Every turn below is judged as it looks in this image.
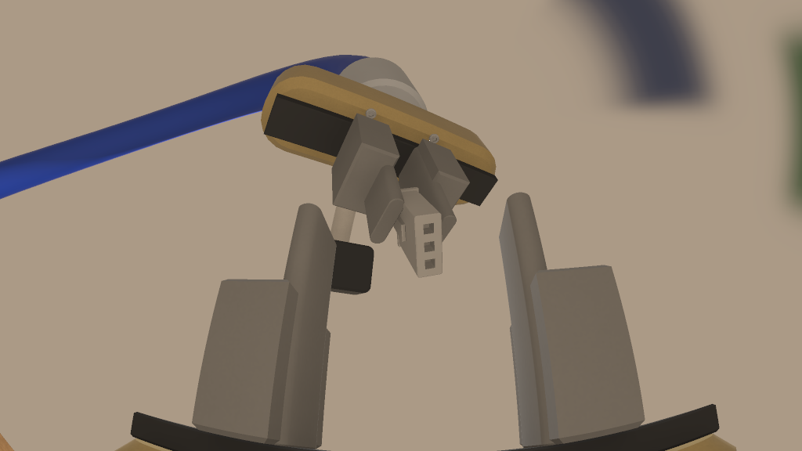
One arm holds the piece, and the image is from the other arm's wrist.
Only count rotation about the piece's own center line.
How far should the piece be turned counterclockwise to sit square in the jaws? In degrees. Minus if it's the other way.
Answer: -26
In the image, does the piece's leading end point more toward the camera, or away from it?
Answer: toward
